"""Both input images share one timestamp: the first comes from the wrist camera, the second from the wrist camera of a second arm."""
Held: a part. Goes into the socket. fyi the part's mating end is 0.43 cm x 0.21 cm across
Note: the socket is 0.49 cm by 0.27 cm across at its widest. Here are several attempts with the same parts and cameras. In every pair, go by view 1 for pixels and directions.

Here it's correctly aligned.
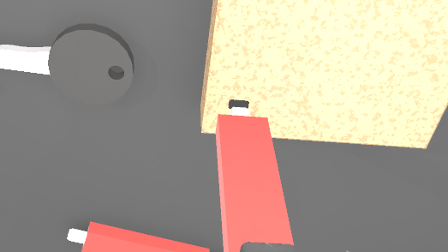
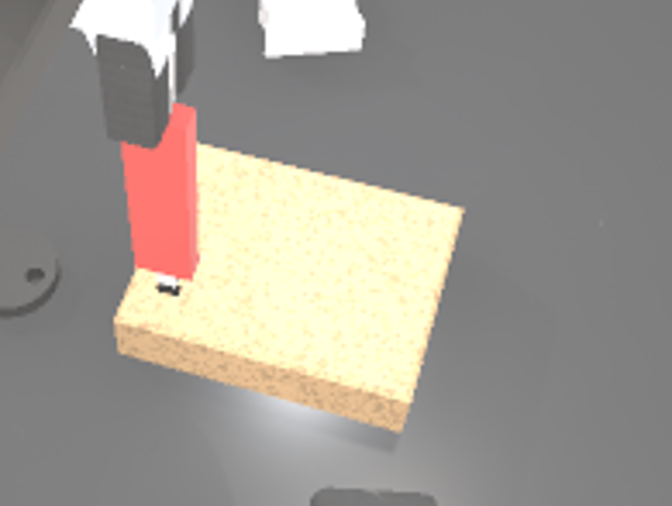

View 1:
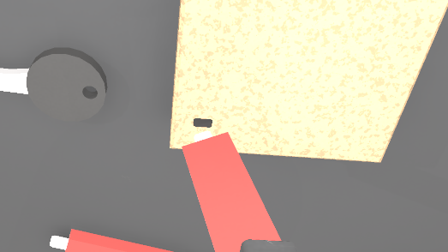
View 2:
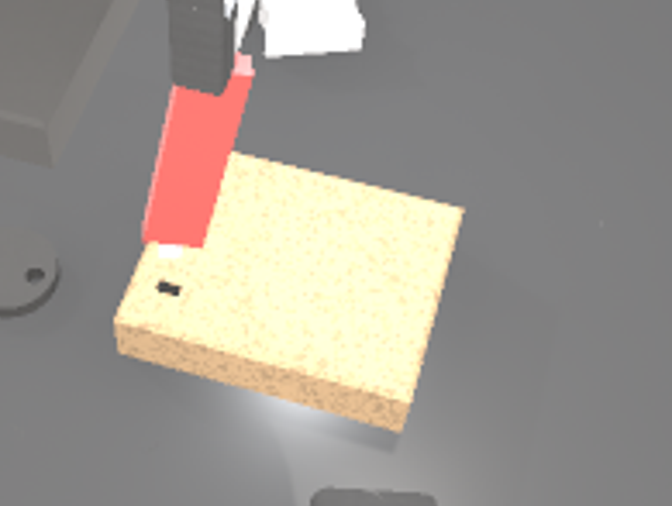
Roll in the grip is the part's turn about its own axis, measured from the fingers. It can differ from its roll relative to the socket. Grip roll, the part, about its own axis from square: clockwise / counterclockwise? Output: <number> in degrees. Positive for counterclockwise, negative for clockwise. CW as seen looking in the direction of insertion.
18
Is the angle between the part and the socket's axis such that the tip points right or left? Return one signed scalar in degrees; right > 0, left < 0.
-10
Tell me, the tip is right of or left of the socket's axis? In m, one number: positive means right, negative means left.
-0.0003
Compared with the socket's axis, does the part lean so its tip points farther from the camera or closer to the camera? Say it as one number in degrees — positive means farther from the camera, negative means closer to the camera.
6
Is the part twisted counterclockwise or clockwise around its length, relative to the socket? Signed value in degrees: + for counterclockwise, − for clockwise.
19

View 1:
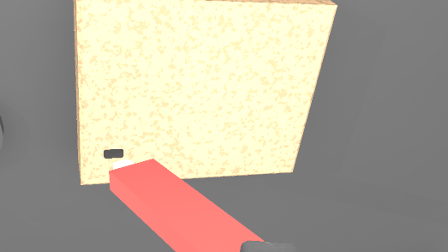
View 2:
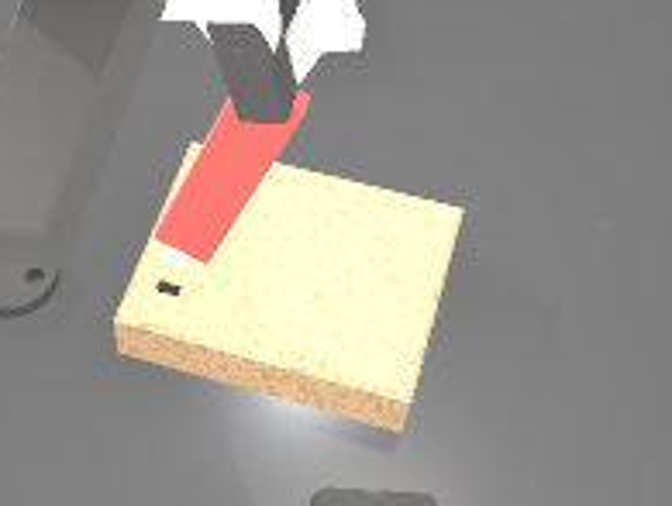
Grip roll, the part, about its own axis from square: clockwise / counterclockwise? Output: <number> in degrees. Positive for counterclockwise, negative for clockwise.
-4
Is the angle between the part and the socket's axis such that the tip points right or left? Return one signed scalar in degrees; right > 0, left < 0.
-21
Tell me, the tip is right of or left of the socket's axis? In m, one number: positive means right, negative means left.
0.0009
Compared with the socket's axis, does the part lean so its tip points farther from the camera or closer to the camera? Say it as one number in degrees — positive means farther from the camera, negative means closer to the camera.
5
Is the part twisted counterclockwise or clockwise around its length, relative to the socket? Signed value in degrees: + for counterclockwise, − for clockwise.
2

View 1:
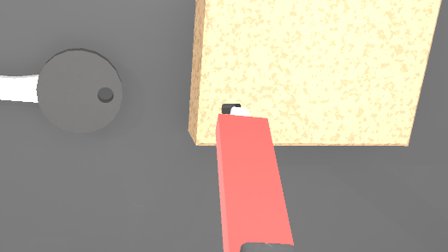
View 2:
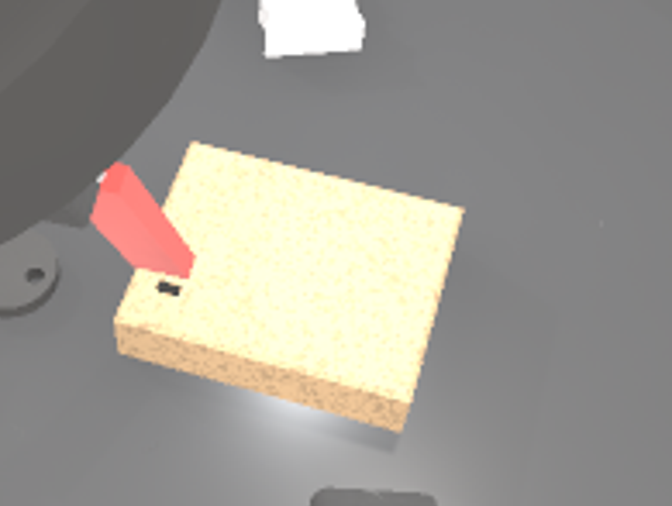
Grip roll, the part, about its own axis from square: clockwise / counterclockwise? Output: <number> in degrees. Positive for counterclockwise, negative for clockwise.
-1
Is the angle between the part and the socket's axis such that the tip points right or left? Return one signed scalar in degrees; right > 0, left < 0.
9
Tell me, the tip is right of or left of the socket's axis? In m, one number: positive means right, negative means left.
0.0008
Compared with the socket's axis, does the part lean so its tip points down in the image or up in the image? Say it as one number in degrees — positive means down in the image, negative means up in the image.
-18
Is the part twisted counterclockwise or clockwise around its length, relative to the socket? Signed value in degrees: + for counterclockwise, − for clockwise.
-1

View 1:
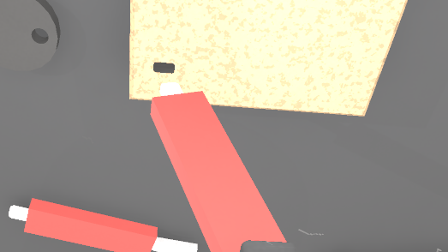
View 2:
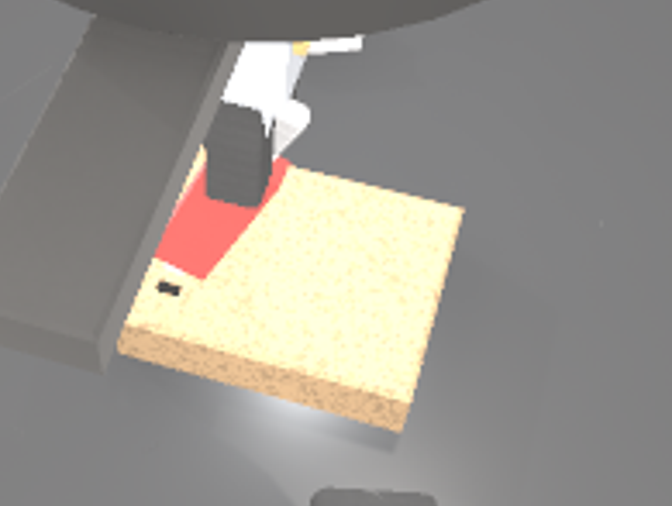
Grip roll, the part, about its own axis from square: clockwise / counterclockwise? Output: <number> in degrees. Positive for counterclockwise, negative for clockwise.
0
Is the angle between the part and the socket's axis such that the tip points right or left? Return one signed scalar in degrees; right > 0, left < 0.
-20
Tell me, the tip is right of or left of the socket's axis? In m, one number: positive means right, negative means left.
0.0012
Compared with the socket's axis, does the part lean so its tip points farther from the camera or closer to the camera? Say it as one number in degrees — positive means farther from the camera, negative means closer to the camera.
-8
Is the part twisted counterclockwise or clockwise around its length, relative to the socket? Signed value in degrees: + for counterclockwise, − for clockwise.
-1
